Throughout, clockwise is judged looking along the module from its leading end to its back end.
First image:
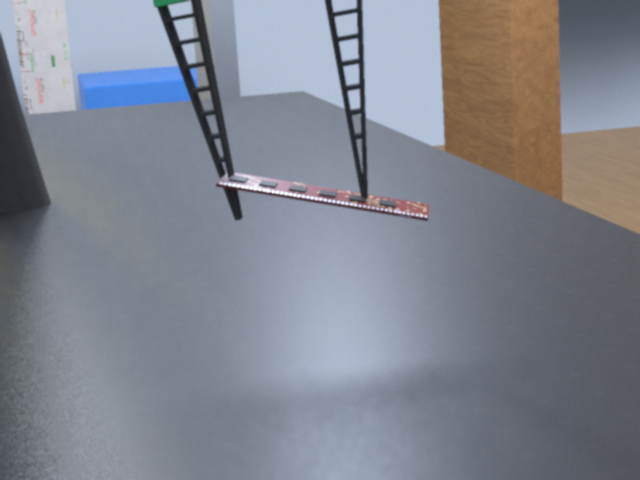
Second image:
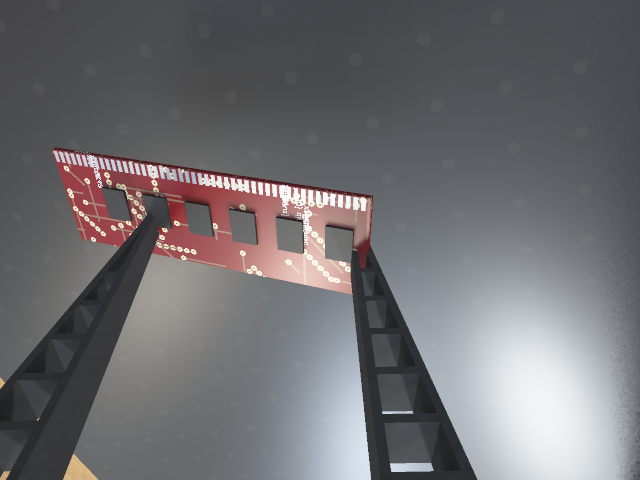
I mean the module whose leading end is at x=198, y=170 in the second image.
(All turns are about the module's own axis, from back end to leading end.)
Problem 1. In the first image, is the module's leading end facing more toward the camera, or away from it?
toward
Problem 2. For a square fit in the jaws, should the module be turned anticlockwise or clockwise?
anticlockwise
